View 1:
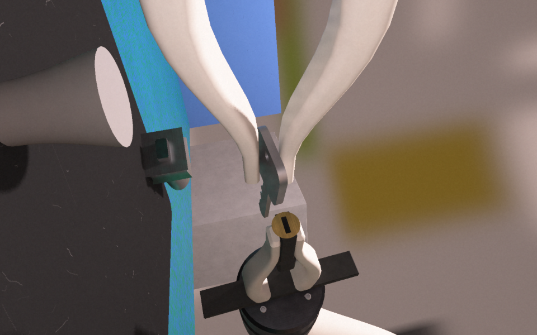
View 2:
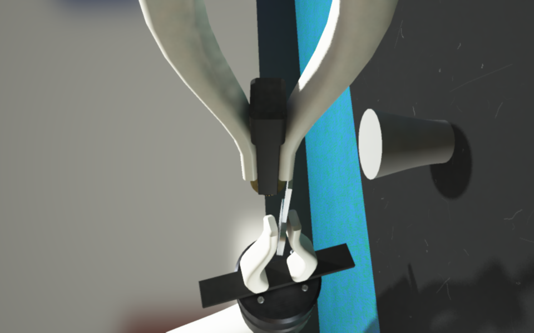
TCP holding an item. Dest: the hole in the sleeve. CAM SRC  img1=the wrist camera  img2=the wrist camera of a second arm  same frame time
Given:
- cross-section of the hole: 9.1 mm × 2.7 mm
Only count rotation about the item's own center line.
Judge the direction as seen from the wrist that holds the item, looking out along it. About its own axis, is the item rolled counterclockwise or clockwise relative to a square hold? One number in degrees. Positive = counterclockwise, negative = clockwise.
20
